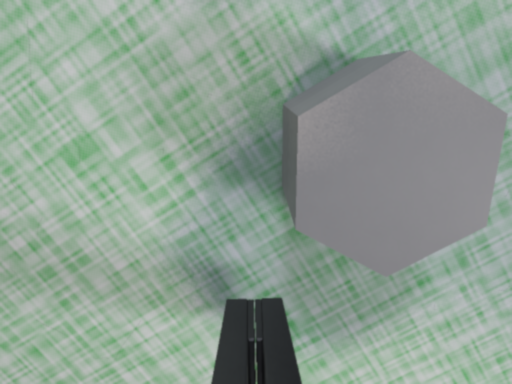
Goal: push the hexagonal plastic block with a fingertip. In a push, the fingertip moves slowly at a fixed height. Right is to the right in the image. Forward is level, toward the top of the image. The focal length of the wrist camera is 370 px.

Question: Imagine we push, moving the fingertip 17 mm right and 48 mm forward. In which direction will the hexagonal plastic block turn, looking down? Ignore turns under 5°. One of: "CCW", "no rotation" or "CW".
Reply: CW
